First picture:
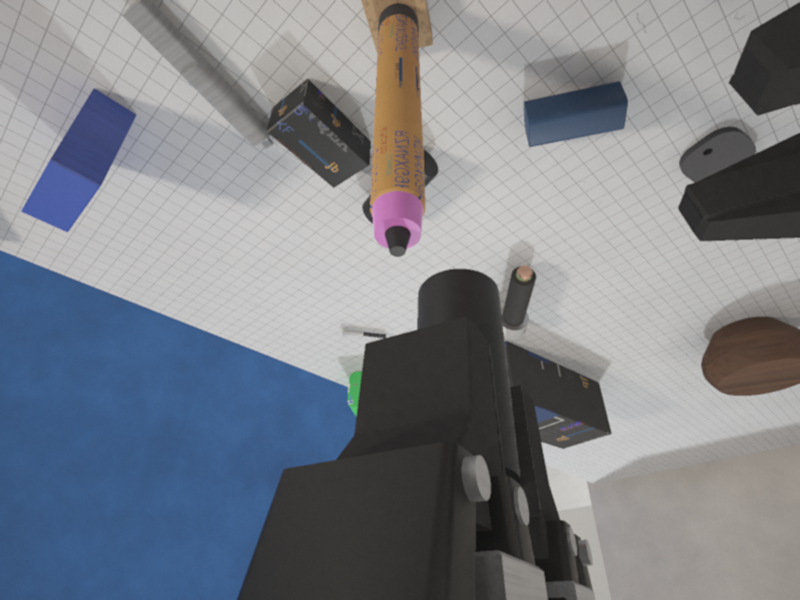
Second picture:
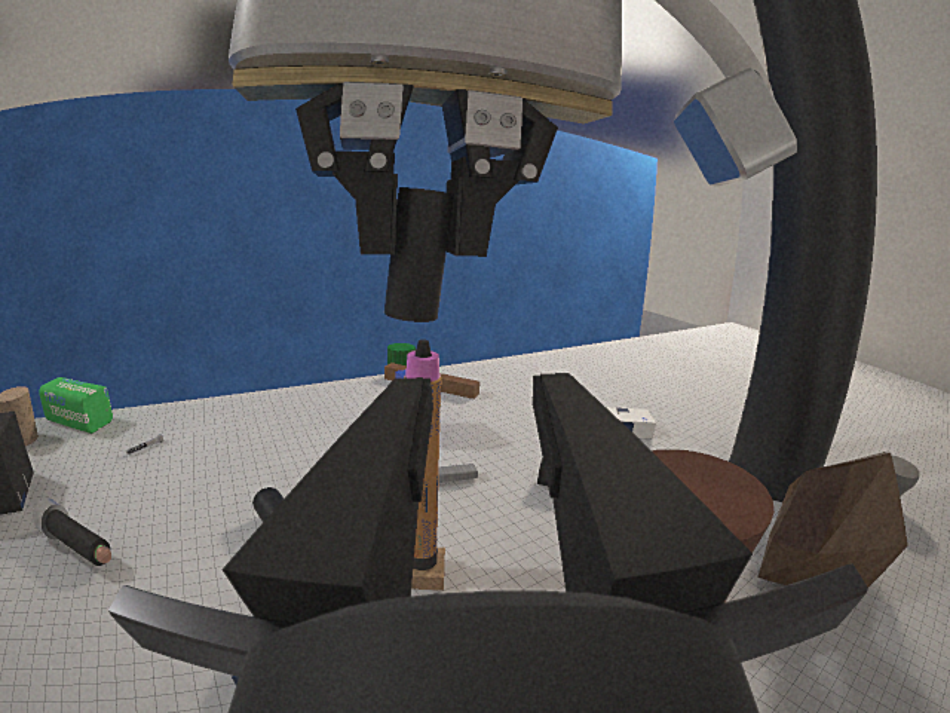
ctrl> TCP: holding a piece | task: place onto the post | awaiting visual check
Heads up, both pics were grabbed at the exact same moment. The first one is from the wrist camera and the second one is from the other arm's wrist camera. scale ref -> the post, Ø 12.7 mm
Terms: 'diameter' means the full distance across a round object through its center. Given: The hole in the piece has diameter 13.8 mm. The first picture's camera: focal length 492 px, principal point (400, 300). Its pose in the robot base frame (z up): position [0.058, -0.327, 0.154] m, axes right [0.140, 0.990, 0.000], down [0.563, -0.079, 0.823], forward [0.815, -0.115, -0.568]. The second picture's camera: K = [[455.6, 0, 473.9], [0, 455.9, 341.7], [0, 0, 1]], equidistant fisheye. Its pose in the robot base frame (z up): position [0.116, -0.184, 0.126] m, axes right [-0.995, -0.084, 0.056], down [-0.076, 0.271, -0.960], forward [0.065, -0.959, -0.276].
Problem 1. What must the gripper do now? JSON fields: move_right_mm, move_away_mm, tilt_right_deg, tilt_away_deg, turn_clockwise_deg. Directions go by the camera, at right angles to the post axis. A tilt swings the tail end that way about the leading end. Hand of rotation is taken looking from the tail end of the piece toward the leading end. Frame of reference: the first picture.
{"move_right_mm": -13.2, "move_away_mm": -1.2, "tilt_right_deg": 2, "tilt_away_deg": 5, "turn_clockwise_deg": 0}
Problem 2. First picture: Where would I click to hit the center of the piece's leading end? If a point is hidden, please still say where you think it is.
(458, 294)
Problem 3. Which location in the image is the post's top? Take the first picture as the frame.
(397, 251)
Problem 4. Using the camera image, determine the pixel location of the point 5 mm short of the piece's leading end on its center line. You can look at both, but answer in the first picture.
(458, 312)
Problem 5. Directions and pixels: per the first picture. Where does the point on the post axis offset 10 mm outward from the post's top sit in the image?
(397, 286)
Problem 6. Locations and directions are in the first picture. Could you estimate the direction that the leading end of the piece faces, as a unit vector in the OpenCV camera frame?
[0.04, -0.77, 0.63]
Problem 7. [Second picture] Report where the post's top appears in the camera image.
(423, 341)
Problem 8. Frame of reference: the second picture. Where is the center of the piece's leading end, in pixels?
(410, 315)
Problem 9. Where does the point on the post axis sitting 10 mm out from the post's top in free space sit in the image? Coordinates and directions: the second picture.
(424, 313)
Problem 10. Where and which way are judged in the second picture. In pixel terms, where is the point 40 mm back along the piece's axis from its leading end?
(426, 192)
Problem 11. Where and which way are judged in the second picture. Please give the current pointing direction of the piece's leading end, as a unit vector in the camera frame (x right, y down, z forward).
[-0.14, 0.96, 0.25]
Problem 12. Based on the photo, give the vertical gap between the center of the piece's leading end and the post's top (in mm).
12.1 mm
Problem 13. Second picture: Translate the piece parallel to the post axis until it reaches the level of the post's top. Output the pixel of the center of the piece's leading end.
(410, 351)
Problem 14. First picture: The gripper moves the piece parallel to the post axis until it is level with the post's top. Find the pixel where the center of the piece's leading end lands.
(454, 252)
